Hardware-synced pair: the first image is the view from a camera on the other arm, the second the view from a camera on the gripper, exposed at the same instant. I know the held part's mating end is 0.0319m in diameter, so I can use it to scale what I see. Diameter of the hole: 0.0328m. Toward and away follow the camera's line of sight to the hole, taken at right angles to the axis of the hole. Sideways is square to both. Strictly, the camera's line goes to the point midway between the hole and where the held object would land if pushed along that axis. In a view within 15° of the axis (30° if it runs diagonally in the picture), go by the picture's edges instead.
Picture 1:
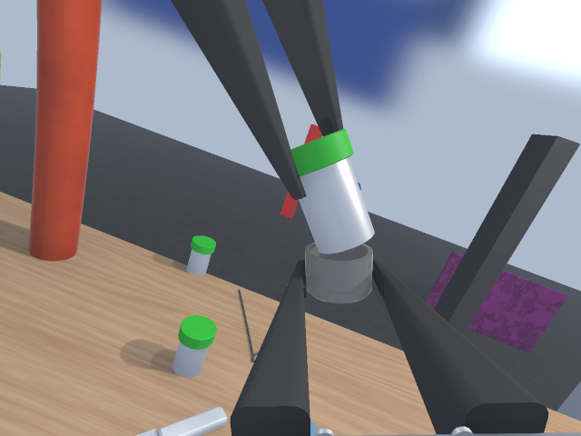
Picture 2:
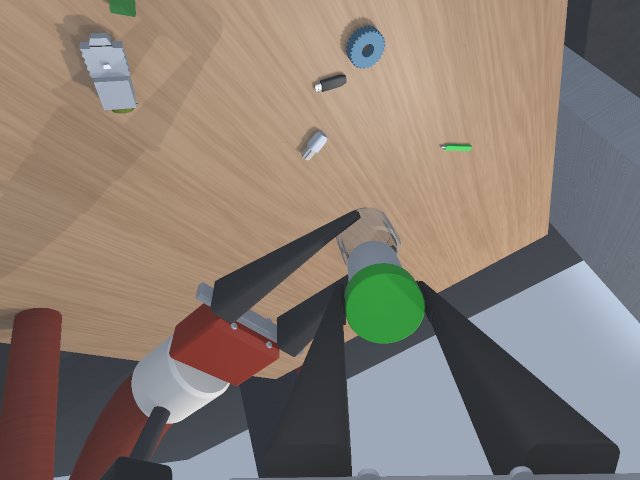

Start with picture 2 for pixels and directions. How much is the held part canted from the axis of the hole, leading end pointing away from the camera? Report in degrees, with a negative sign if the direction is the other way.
20
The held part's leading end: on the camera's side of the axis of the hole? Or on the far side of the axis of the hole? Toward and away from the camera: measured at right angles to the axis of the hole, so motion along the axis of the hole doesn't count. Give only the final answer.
Far side
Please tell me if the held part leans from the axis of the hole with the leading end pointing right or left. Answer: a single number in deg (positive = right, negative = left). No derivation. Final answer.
3
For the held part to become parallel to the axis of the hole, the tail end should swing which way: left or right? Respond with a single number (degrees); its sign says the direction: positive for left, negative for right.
-3
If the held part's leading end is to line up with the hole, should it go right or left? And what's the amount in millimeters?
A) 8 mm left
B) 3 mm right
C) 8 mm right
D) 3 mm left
B
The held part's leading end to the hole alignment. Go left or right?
Right
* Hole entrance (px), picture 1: (338, 249)
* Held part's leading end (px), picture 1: (345, 240)
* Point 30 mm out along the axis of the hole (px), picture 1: (339, 197)
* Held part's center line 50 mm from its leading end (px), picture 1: (313, 153)
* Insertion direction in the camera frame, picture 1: [0.02, 0.97, 0.25]
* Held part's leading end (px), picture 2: (372, 264)
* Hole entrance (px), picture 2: (372, 251)
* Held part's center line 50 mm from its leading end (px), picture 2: (383, 304)
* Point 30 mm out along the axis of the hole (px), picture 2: (386, 283)
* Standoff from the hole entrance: 7 mm
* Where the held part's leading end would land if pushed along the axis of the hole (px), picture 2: (369, 258)
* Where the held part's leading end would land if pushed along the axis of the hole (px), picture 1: (345, 252)
